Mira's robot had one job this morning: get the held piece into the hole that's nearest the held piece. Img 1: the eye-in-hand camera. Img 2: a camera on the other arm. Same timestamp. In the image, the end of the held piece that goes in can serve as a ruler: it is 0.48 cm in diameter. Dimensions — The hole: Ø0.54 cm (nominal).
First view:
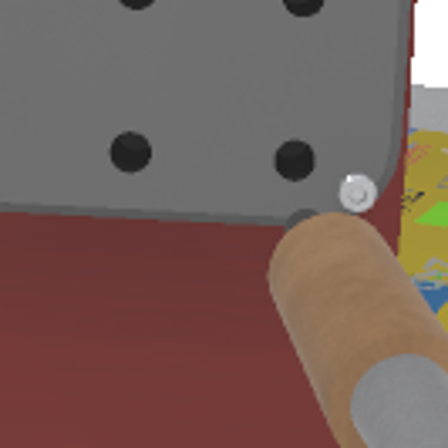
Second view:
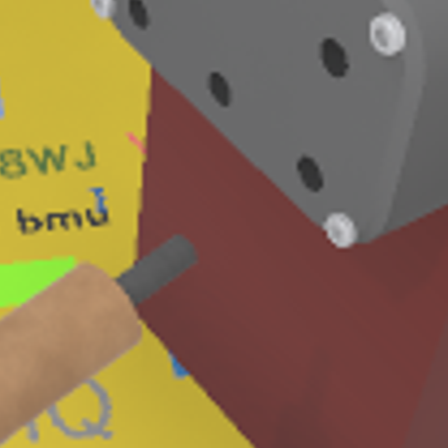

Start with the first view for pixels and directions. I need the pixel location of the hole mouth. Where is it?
(294, 160)
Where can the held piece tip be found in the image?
(304, 227)
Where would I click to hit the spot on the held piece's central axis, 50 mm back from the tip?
(413, 423)
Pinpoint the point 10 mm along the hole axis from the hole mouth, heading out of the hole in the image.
(298, 178)
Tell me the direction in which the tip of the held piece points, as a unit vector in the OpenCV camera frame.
[0.01, -0.31, 0.95]
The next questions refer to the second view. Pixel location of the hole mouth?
(310, 174)
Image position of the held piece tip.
(185, 249)
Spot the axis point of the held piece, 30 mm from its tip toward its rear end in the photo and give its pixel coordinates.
(18, 368)
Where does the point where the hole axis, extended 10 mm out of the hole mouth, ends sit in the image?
(252, 201)
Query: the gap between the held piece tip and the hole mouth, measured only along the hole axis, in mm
21 mm
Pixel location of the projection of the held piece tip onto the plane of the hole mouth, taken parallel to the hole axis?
(308, 191)
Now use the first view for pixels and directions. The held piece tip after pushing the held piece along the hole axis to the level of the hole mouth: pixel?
(295, 184)
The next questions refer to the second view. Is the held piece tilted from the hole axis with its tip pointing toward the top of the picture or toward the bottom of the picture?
Up
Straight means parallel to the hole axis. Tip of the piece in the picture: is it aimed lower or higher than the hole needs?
higher
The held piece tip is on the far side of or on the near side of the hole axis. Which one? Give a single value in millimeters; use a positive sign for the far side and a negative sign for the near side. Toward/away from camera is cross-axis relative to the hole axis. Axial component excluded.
2
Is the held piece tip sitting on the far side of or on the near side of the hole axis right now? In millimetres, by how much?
Far side, 2 mm
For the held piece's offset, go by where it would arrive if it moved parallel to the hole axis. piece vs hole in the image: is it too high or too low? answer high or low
low
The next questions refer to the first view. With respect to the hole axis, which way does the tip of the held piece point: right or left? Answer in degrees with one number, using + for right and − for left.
-8.1
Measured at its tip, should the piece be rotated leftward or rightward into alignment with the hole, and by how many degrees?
Rightward, 8.1°
